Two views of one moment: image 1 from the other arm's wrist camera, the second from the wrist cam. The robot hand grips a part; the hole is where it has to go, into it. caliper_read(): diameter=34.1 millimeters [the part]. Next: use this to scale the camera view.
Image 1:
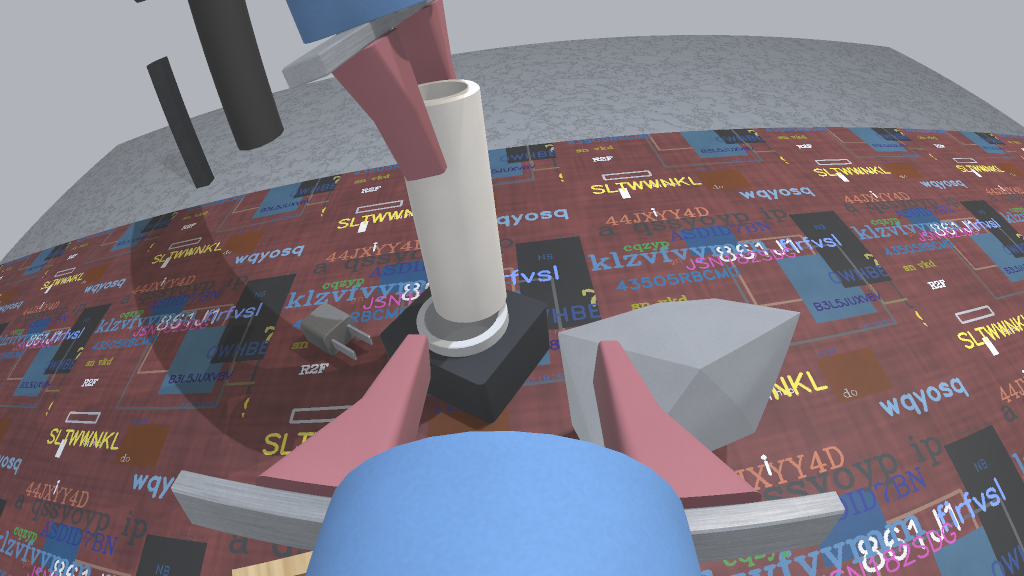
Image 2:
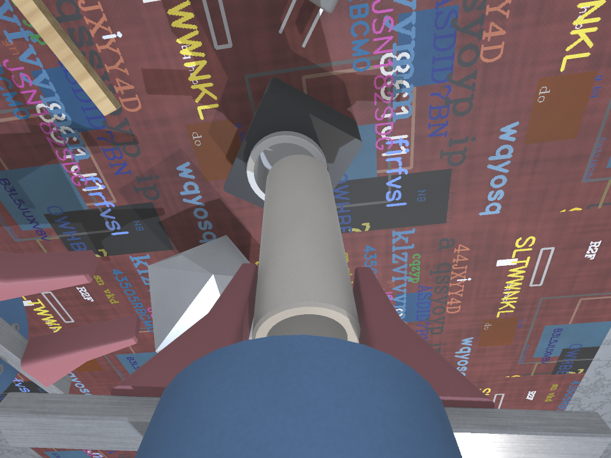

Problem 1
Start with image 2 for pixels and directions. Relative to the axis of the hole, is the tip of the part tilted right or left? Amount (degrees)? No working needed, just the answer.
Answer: left, 3.8°

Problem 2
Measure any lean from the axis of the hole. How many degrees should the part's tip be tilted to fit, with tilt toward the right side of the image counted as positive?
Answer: 3.8°

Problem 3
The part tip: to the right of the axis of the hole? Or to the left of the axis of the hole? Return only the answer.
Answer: right

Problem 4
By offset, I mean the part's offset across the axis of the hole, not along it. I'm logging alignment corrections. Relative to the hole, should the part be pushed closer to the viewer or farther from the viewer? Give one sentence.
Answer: It should be pushed closer to the viewer.

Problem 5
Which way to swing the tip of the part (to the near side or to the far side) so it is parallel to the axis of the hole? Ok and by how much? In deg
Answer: far side, 0.2°
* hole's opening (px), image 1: (461, 313)
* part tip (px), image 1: (470, 298)
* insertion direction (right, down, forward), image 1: [0.11, 0.75, 0.65]
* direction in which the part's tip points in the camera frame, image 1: [0.10, 0.79, 0.61]
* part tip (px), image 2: (298, 184)
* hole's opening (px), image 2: (286, 174)
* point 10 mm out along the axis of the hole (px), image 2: (285, 183)
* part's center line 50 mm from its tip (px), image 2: (301, 243)
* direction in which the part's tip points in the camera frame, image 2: [-0.04, -0.60, 0.80]
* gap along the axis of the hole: 0.0034 m
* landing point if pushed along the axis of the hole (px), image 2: (298, 181)
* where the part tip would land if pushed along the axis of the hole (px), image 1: (471, 303)
